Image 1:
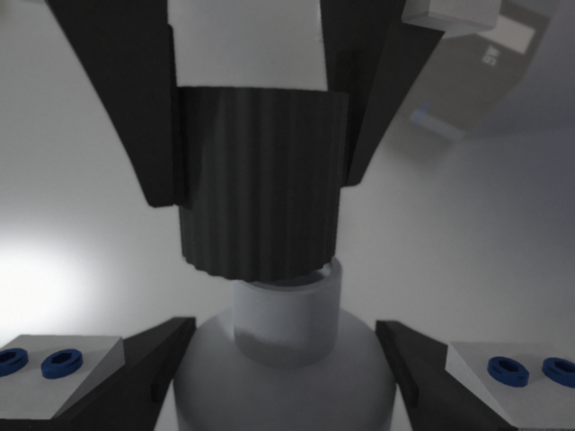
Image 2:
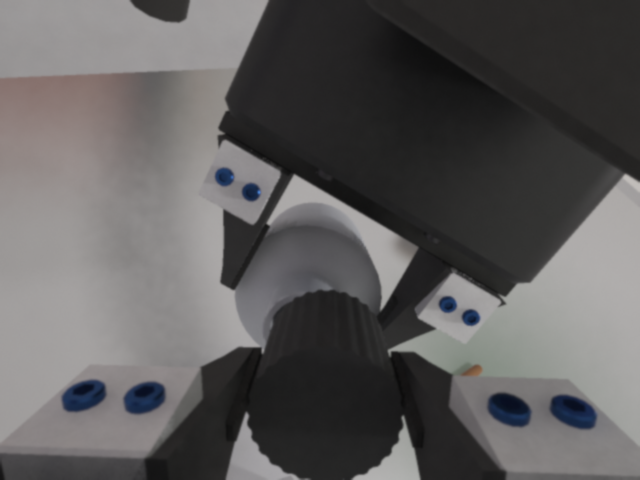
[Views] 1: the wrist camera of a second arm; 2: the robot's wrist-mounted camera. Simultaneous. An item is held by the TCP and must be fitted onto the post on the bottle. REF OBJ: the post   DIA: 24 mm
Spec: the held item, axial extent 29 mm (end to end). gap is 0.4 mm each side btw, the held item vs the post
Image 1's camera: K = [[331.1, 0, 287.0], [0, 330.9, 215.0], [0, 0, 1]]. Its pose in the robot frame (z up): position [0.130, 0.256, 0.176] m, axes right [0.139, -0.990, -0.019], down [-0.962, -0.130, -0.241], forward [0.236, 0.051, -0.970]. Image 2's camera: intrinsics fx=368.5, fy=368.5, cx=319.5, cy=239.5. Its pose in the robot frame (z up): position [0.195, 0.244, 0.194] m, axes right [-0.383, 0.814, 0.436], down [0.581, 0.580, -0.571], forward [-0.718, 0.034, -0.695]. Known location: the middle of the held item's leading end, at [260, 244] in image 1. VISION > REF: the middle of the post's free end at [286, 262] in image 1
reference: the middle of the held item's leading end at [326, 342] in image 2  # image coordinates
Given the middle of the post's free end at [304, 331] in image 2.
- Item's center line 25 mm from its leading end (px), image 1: [260, 115]
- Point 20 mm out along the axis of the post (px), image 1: [288, 171]
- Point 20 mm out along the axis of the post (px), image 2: [299, 372]
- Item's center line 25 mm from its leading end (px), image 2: [325, 404]
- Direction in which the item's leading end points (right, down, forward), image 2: [0.03, -0.23, 0.97]
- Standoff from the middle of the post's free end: 6 mm
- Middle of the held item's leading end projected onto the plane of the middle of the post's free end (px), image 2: [326, 332]
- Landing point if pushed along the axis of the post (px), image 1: [260, 269]
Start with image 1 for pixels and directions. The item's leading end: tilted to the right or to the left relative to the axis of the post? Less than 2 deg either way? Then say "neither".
neither
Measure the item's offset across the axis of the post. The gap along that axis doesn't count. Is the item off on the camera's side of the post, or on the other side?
the camera's side
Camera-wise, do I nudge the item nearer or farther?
farther
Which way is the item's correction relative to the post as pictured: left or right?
Right
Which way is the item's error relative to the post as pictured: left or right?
Left
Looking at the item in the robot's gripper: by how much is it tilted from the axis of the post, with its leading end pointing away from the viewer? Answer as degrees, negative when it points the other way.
0
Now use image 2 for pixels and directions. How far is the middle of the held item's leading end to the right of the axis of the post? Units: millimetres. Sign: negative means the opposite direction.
6
